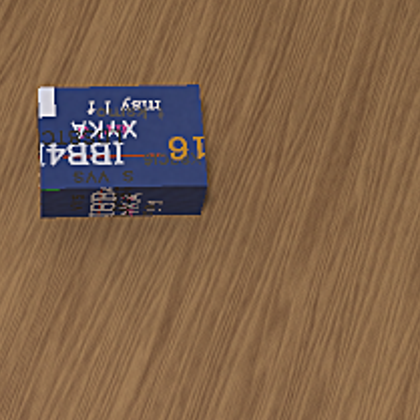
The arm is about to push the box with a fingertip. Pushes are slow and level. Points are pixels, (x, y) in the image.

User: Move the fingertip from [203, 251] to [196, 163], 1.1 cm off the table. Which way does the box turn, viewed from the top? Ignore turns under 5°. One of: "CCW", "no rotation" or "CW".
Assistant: CCW
